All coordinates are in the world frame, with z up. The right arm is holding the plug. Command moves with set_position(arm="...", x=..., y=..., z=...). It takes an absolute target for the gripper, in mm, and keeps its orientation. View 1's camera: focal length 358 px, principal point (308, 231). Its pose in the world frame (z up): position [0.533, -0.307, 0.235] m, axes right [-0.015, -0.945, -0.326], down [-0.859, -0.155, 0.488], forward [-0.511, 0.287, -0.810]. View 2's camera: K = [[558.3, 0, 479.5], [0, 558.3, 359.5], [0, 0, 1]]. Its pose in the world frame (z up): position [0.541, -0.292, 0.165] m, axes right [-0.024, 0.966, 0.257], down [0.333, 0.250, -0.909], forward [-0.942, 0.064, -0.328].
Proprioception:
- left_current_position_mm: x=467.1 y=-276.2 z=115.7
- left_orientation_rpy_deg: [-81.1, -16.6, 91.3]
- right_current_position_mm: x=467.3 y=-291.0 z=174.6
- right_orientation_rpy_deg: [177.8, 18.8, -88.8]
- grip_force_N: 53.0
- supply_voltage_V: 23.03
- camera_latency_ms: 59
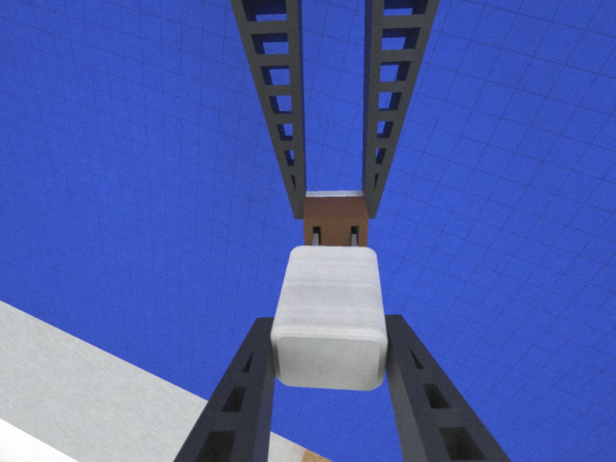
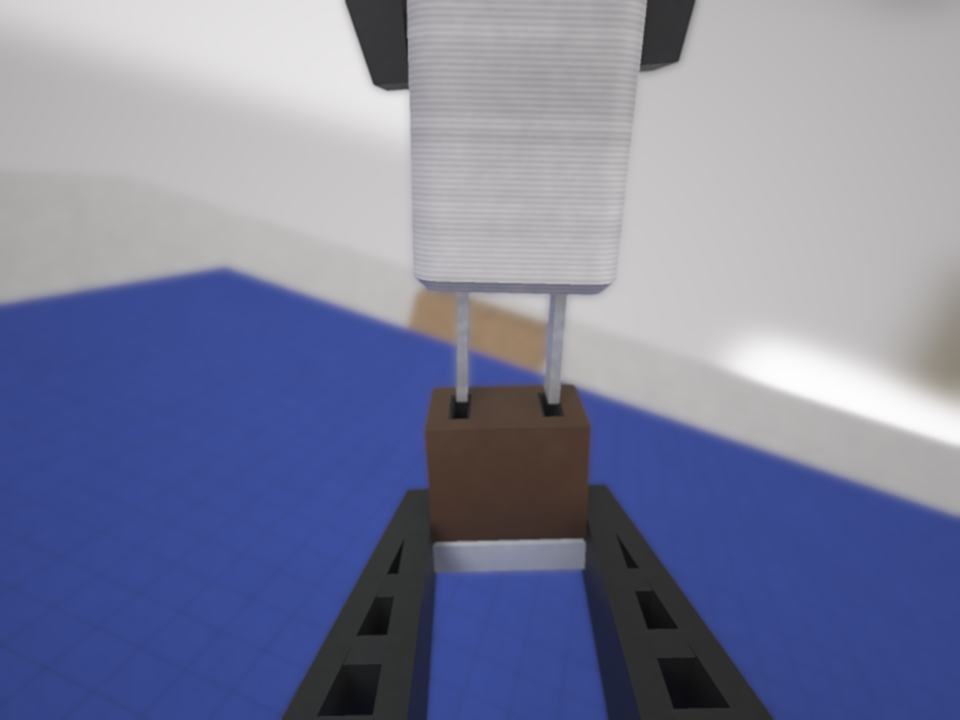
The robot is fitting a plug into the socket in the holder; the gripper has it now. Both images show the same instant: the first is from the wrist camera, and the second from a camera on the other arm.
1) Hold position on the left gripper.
set_position(arm="left", x=467.1, y=-276.2, z=115.7)
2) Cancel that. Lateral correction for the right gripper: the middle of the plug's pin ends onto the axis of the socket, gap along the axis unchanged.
set_position(arm="right", x=468.9, y=-291.2, z=174.5)
